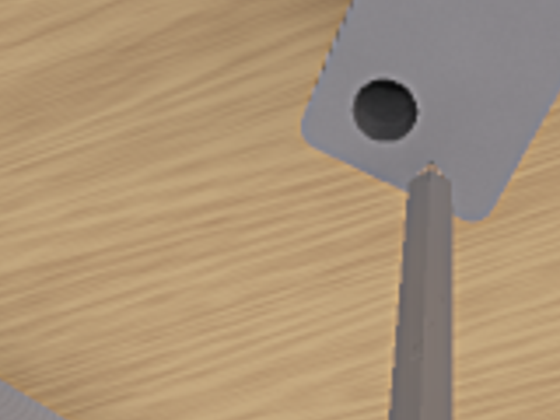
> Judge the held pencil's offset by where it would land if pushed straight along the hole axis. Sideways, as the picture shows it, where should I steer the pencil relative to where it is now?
Further left

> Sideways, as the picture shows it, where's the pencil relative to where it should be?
Too far right

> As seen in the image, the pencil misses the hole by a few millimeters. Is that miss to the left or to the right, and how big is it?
To the right, 9.2 mm

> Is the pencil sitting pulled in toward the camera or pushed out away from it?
Pushed out away from the camera, 8.1 mm.

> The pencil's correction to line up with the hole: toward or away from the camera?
Toward

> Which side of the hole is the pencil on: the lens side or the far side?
the far side
